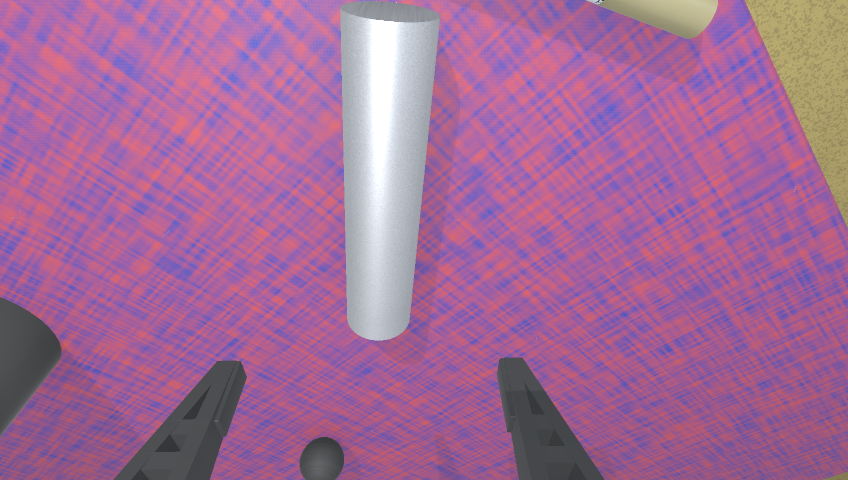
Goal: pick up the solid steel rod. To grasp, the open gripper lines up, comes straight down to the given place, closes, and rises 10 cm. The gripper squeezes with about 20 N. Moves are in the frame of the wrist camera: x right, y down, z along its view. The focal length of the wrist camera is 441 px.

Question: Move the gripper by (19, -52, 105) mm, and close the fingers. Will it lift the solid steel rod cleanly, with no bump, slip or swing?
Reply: No

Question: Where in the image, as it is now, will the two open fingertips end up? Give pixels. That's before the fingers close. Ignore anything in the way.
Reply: (375, 194) and (501, 194)

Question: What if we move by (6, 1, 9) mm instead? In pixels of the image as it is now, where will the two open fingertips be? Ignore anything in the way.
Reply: (283, 362) and (515, 359)
